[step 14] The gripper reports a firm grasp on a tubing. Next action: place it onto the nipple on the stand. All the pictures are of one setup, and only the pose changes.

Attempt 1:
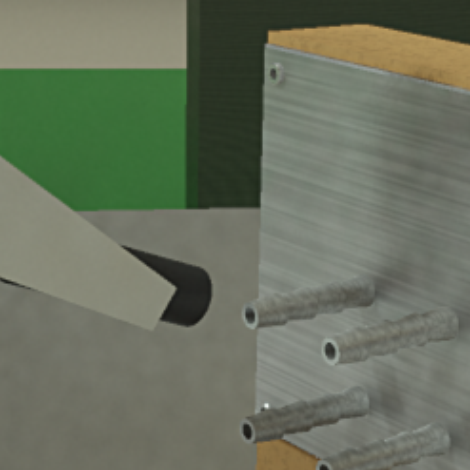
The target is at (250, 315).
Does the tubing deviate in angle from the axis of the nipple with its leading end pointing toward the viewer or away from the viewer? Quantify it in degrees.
9 degrees away
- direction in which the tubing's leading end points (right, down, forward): [0.71, 0.17, 0.69]
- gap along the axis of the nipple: 5.0 mm

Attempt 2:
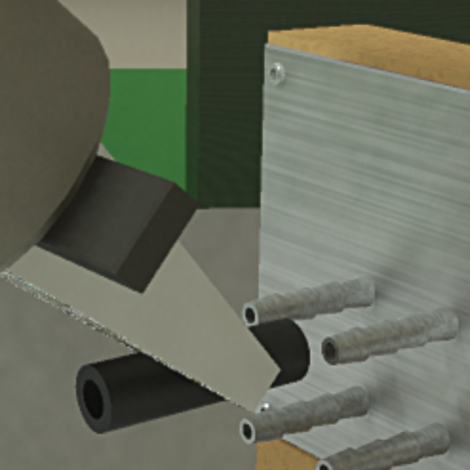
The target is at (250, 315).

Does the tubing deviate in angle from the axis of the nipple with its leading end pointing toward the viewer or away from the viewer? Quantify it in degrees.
2 degrees toward
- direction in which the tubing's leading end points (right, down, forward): [0.80, -0.21, 0.57]
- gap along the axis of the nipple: 1.9 mm

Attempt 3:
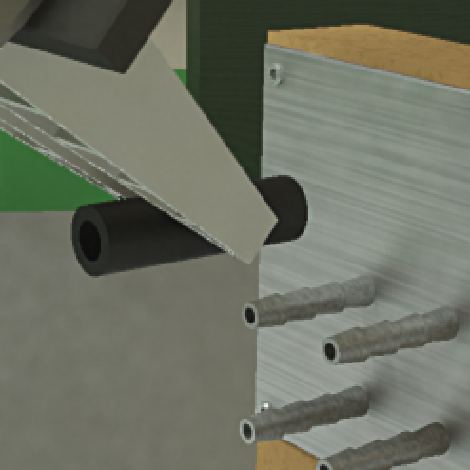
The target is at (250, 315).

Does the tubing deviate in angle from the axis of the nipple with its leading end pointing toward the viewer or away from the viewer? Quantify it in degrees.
0 degrees
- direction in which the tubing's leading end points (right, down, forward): [0.78, -0.19, 0.60]
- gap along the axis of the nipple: 0.1 mm
